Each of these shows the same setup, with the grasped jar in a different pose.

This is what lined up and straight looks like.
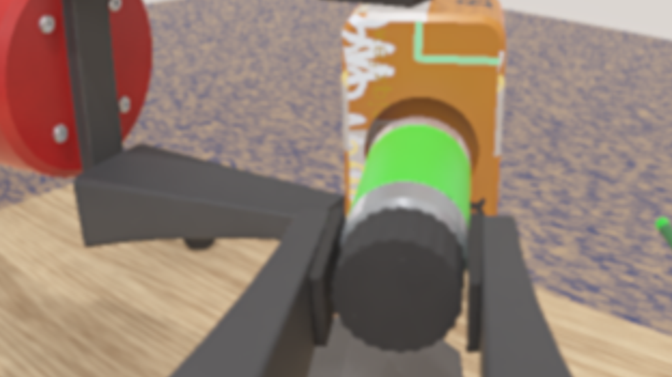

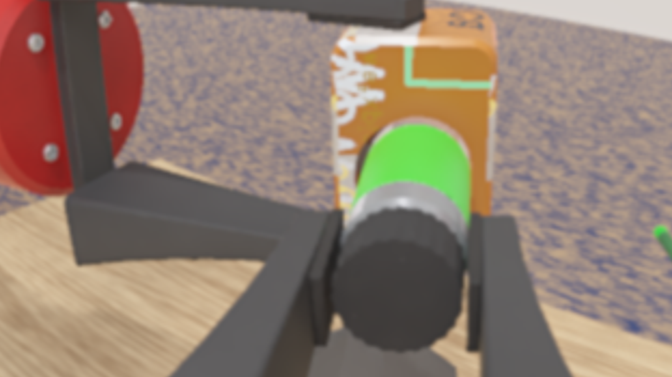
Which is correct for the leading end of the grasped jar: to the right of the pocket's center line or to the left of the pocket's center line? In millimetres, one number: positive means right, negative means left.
1.1
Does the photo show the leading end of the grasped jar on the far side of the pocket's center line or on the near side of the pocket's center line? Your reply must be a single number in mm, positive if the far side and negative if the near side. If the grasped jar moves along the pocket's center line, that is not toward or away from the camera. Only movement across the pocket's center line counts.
-4.5
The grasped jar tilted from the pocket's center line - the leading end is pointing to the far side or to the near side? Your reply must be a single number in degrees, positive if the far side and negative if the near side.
0
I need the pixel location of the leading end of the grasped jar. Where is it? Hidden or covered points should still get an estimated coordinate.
[419, 162]
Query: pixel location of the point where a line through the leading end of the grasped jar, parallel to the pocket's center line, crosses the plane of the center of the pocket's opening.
[419, 159]
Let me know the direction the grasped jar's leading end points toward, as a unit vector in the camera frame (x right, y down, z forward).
[-0.03, -0.42, 0.91]

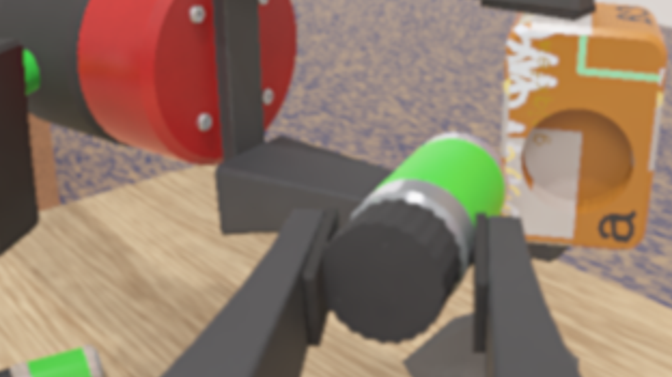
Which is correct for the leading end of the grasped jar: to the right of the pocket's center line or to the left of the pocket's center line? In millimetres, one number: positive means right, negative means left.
-25.2
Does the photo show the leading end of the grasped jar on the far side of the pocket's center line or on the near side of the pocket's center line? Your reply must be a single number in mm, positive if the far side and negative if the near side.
5.3
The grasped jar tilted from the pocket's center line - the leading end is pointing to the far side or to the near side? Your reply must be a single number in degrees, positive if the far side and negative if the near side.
5
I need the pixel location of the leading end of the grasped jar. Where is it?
[460, 180]
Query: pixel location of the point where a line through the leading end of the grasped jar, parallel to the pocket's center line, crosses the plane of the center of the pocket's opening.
[468, 159]
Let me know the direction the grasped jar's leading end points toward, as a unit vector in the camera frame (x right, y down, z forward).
[0.18, -0.32, 0.93]

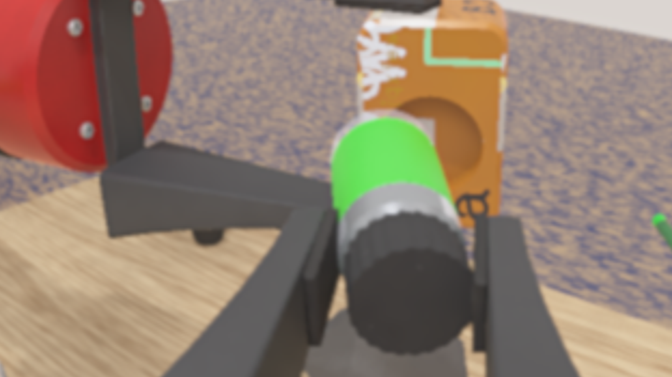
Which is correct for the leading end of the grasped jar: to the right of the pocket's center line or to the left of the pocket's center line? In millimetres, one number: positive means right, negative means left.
-10.8
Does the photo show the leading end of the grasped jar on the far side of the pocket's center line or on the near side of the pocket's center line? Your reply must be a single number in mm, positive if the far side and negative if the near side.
-5.1
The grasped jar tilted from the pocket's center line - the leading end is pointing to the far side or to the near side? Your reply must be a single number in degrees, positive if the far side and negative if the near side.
-1
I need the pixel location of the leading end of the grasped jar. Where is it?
[381, 153]
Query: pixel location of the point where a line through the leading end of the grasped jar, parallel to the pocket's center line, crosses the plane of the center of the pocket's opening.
[391, 119]
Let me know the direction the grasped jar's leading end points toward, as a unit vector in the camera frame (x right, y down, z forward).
[-0.22, -0.47, 0.85]

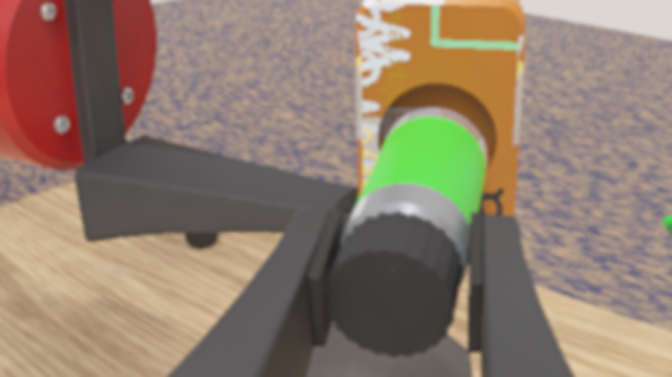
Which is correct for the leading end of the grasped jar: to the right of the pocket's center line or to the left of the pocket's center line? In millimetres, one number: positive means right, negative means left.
0.3
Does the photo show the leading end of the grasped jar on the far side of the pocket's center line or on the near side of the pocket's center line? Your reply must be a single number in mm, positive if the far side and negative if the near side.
2.1
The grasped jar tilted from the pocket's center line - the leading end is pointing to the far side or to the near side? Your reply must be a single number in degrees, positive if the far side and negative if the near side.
-5
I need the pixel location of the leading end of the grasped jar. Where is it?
[436, 151]
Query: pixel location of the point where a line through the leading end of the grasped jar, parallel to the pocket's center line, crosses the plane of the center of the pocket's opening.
[437, 148]
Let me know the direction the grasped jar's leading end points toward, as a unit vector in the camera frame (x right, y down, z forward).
[0.07, -0.48, 0.87]
